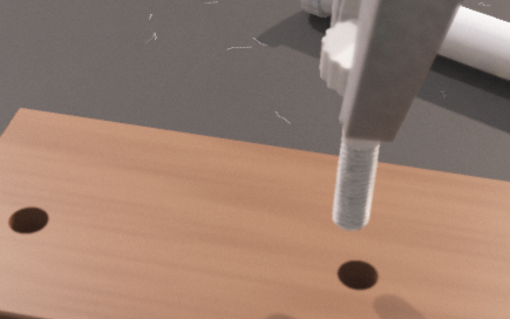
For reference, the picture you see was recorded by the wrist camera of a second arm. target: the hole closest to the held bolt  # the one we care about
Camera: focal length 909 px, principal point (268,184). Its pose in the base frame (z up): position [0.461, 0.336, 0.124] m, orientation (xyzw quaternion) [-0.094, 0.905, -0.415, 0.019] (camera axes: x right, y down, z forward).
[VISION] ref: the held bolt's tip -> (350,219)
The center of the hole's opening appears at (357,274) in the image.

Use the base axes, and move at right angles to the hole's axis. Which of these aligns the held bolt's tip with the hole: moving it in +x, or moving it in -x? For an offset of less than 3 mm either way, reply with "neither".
neither

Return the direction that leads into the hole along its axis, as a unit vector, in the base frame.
[0.00, 0.00, -1.00]

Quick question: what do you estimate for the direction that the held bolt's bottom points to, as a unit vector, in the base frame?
[0.00, -0.01, -1.00]

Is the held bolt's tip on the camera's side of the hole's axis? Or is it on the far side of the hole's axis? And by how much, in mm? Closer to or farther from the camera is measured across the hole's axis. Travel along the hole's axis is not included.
1 mm to the far side

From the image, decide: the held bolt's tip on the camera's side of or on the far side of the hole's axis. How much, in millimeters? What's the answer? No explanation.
1 mm to the far side

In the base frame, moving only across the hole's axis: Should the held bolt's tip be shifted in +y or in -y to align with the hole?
+y
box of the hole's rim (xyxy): [337, 260, 378, 290]
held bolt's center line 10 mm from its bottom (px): (357,163)
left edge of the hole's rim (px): (337,271)
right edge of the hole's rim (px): (378,278)
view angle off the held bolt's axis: 47°
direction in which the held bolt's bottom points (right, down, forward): [-0.04, 0.75, 0.66]
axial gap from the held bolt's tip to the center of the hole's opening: 9 mm
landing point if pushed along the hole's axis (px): (343,267)
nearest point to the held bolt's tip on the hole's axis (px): (365,226)
